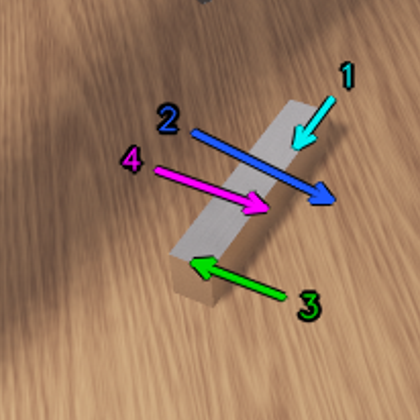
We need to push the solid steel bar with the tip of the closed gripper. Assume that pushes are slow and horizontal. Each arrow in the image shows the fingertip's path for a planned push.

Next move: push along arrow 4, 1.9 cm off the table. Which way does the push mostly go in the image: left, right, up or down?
right

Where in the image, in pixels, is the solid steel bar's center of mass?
[253, 197]

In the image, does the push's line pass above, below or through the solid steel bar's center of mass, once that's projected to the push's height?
Below it

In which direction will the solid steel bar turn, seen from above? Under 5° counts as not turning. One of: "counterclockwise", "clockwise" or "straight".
counterclockwise
